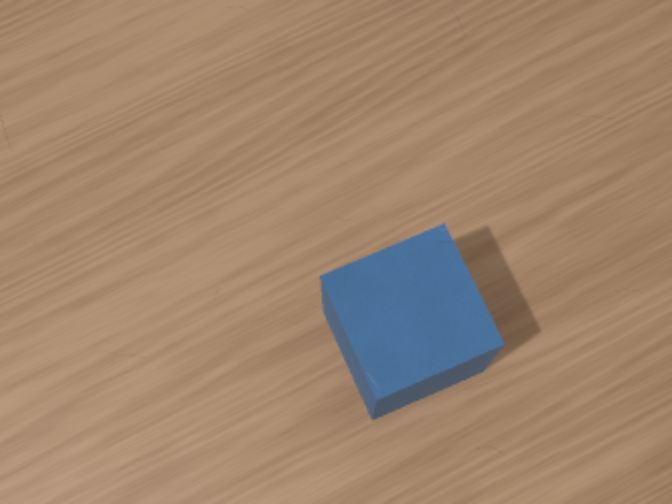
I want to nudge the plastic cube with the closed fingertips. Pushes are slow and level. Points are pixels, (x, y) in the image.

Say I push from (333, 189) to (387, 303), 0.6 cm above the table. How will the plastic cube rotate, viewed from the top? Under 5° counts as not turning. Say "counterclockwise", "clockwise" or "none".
none
